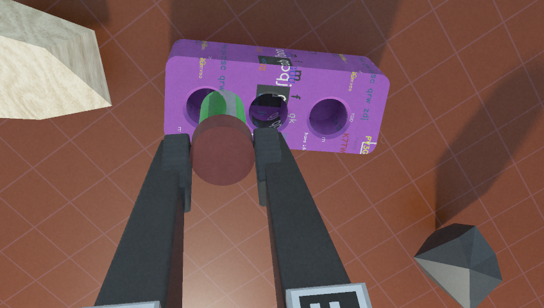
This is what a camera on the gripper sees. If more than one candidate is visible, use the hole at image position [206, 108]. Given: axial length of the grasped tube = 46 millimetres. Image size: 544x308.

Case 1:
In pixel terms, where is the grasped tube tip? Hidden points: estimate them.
[222, 109]

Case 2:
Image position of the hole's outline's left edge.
[185, 107]

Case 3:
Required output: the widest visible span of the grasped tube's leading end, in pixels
39

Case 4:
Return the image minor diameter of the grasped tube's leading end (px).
37

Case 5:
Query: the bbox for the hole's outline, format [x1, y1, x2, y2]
[186, 89, 226, 127]

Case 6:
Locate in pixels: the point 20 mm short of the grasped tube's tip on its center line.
[222, 127]

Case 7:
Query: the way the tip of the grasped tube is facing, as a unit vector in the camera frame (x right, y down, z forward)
[-0.09, -0.41, 0.91]

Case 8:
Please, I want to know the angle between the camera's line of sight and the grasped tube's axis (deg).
19

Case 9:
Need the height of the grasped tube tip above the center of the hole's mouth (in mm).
22.3

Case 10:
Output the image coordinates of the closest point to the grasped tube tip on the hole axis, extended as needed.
[204, 127]

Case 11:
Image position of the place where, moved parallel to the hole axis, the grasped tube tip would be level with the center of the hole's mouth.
[222, 91]

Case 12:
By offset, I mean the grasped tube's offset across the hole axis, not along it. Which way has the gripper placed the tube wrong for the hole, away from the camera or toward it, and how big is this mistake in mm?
Toward the camera, 8.4 mm.

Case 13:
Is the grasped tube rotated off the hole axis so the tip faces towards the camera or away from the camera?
away

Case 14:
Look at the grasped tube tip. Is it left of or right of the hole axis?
right

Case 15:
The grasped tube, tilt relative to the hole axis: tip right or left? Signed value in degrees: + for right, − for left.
0
